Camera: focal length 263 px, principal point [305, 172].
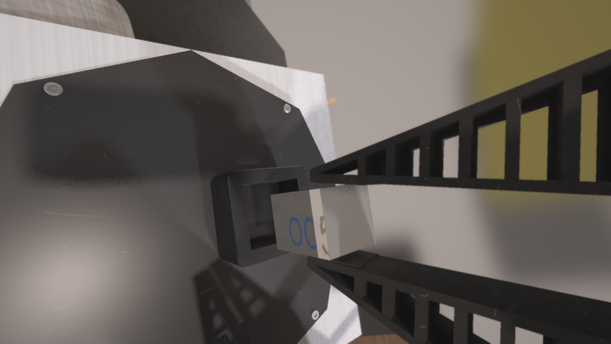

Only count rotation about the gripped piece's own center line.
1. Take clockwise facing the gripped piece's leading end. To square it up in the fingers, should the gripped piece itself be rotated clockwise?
No
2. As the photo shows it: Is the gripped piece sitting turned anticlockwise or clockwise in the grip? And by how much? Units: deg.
6° anticlockwise
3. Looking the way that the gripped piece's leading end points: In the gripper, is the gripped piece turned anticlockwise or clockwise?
Anticlockwise
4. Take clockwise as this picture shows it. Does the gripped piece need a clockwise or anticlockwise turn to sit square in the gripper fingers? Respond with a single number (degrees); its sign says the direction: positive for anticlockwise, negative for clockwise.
-6
